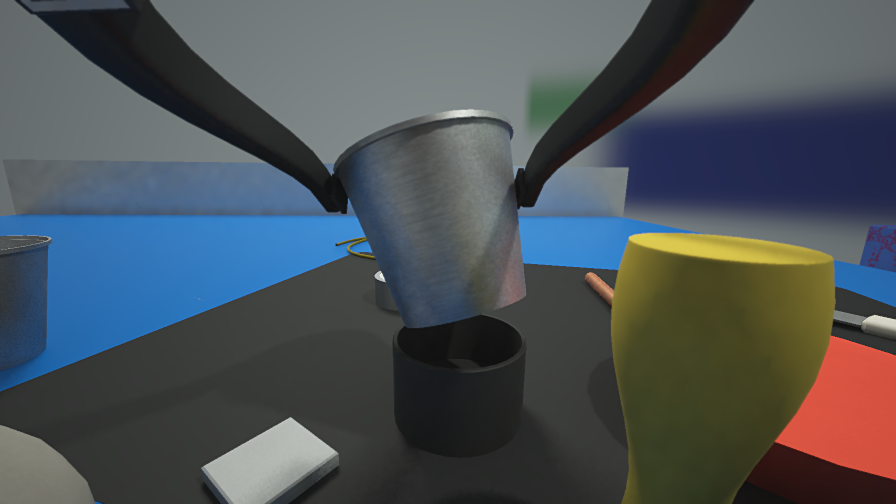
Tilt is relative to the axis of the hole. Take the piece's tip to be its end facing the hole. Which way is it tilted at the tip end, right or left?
right

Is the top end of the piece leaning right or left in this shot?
Left.

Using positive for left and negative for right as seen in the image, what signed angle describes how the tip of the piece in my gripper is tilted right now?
-16°

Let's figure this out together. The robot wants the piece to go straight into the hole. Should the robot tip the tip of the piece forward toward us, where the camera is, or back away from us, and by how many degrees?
Back away from us, 14 degrees.

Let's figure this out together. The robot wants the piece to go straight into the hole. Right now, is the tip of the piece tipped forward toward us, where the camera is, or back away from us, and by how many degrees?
Forward toward us, 14 degrees.

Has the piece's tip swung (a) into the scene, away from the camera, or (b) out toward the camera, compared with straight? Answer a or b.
b

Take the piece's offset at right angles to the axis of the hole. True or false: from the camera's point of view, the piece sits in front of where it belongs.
True

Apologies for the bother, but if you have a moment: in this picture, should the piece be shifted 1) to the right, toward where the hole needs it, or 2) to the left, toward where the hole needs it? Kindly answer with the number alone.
2

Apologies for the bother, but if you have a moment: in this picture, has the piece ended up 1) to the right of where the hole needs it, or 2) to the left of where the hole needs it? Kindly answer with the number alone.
1

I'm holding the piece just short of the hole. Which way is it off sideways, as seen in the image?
Right.
